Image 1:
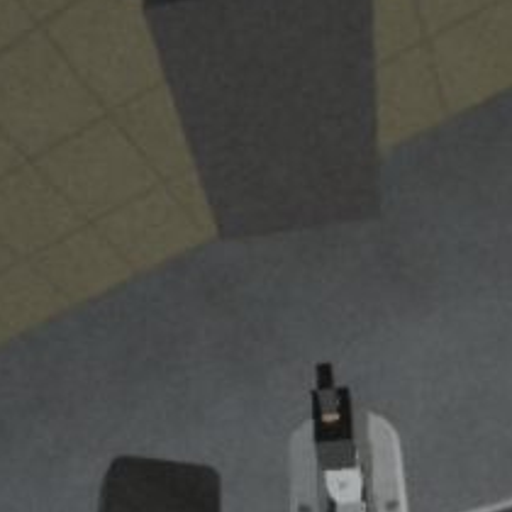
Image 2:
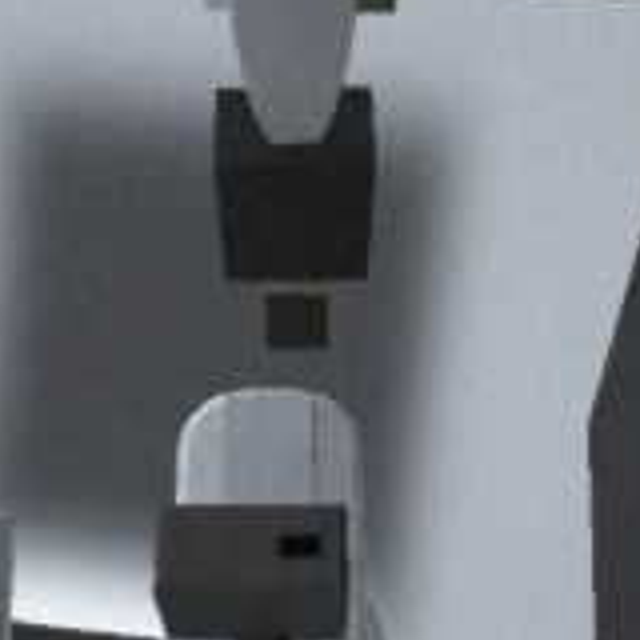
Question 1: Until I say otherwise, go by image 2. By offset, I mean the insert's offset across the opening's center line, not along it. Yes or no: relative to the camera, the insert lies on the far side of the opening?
No

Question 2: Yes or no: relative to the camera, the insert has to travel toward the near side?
No
